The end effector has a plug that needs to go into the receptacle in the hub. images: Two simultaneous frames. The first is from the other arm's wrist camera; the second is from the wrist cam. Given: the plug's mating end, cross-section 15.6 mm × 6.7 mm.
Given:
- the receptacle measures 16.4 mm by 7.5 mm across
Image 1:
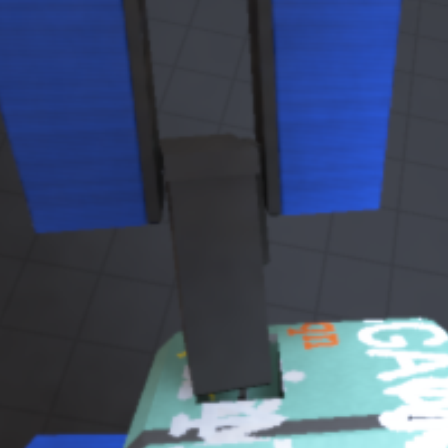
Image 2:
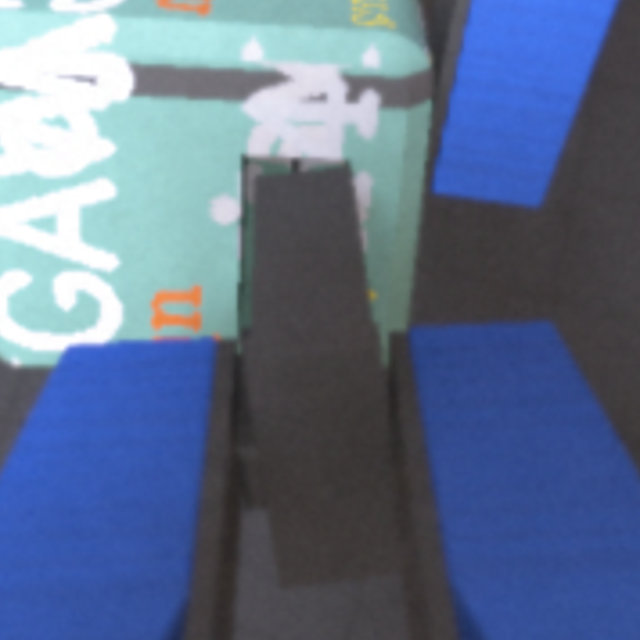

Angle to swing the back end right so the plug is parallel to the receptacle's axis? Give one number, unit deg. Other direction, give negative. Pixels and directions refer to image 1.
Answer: 3
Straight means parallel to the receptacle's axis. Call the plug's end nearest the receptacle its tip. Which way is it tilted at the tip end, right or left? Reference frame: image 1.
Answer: right
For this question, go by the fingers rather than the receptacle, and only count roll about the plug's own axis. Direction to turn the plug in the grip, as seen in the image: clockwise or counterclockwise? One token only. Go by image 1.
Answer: clockwise
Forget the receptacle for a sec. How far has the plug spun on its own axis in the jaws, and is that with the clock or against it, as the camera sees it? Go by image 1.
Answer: 4 degrees against the clock
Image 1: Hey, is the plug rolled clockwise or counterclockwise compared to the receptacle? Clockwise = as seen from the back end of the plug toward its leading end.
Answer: Counterclockwise
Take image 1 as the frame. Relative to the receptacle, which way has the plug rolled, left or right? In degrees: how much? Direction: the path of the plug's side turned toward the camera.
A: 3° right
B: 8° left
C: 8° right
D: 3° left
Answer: C
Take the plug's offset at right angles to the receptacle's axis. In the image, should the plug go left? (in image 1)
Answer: No
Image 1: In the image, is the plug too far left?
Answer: Yes
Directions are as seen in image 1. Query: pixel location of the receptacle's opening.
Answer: (241, 364)
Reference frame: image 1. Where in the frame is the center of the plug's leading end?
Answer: (223, 358)
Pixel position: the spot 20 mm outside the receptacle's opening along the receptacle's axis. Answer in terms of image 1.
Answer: (232, 154)
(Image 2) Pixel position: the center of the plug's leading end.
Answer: (314, 261)
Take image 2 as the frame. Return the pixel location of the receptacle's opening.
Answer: (291, 254)
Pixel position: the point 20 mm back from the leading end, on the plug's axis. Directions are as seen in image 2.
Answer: (327, 469)
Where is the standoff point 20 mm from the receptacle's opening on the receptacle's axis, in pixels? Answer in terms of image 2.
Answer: (281, 462)
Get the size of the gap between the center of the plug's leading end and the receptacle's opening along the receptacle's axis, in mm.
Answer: 1 mm
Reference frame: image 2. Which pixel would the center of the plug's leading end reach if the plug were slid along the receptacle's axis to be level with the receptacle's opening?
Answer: (314, 256)
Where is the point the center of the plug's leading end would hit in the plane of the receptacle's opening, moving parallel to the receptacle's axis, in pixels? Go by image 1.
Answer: (223, 365)
